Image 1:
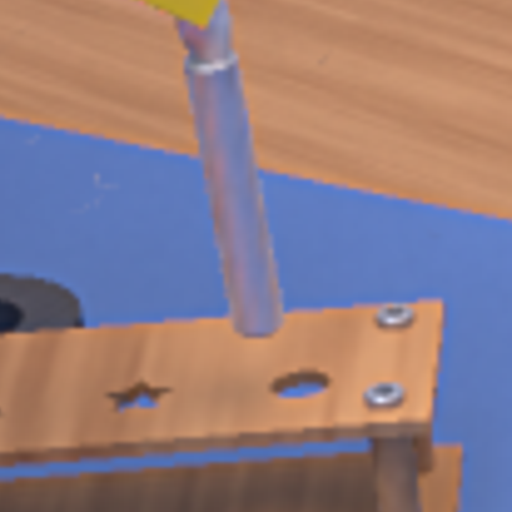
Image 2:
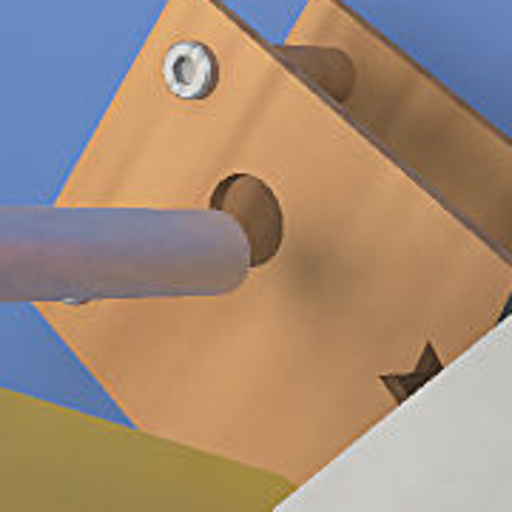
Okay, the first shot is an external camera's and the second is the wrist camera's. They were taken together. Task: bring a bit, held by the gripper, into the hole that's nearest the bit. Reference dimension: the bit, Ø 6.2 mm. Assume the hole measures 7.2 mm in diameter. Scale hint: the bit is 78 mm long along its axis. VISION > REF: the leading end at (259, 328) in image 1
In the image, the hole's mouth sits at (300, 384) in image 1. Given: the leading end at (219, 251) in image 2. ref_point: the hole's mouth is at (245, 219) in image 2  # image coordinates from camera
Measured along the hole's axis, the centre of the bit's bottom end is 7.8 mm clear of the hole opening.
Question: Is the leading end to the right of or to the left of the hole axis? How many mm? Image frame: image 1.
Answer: 3.7 mm left
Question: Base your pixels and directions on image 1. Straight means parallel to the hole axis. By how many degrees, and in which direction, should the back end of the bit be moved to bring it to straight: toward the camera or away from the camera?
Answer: 3.3°, away from the camera
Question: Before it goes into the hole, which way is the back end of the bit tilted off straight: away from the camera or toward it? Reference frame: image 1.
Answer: The back end is tilted 3.3° toward the camera.
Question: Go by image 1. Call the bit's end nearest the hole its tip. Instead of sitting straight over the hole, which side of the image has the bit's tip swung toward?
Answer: Right
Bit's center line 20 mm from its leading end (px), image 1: (231, 174)
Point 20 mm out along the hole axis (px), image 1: (277, 227)
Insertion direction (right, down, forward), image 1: [0.07, 0.85, 0.53]
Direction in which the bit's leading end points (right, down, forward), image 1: [0.09, 0.81, 0.58]
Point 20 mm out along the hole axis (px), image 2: (78, 227)
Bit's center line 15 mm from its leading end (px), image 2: (96, 253)
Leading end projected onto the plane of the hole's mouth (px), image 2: (280, 248)
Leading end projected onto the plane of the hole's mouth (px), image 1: (269, 388)
